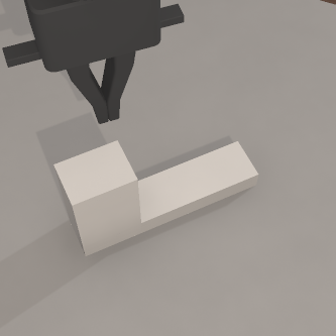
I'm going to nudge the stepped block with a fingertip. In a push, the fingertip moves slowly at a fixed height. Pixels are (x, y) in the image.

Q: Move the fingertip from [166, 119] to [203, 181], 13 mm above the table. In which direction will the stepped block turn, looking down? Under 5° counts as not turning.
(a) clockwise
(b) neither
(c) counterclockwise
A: a
